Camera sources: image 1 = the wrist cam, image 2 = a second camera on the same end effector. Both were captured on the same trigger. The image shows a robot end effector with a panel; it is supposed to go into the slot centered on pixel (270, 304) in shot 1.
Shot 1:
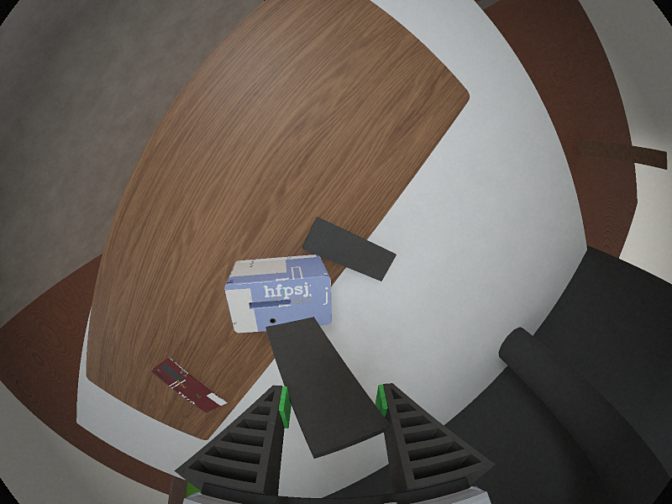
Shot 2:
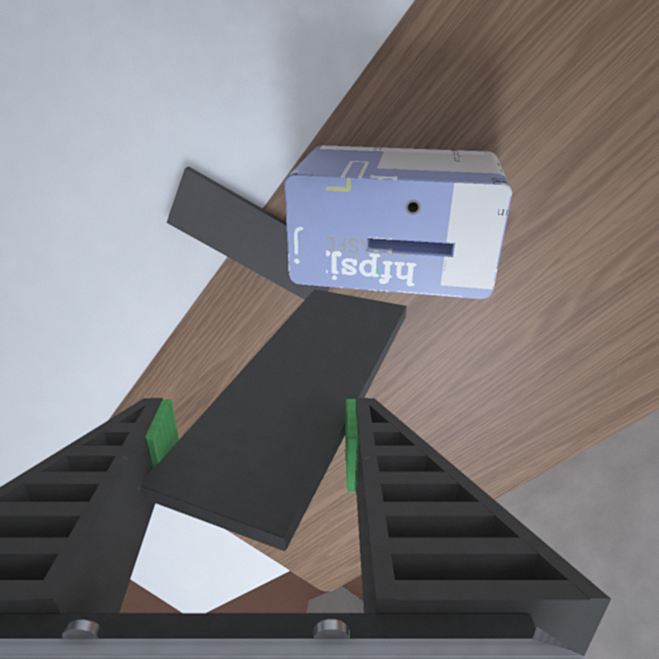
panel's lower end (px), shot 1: (290, 324)
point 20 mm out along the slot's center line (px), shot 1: (269, 317)
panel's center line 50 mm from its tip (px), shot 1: (313, 371)
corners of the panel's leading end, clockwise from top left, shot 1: (265, 326), (313, 316), (314, 321), (266, 332)
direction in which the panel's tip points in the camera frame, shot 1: [-0.40, -0.28, 0.87]
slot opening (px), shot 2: (409, 247)
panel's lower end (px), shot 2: (359, 302)
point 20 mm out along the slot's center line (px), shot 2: (407, 266)
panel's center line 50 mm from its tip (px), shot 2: (303, 382)
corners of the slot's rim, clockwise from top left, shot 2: (367, 238), (453, 244), (451, 255), (366, 249)
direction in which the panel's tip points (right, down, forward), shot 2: [0.37, -0.50, 0.78]
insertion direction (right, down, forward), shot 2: [0.19, -0.52, 0.83]
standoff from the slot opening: 41.2 mm
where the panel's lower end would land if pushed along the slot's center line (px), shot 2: (371, 257)
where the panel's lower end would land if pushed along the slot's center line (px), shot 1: (287, 296)
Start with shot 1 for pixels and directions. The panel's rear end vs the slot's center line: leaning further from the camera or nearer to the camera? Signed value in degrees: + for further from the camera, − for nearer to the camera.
-1.5
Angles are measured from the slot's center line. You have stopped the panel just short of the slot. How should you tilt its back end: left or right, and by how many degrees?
Left, 11.0°
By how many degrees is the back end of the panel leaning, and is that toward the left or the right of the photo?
11.0°, toward the right.
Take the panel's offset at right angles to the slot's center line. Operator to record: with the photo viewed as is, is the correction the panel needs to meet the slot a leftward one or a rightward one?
Leftward
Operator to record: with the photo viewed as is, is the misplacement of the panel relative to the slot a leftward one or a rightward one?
Rightward
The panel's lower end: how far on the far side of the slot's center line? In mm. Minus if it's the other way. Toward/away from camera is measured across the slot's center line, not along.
-7.3
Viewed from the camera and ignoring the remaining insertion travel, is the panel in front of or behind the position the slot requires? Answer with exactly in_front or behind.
in_front
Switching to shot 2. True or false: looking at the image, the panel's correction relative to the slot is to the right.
True
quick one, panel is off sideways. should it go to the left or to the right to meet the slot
to the right
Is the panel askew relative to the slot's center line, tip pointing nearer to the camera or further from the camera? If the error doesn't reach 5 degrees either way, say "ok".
ok
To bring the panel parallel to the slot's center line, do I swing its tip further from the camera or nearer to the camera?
further
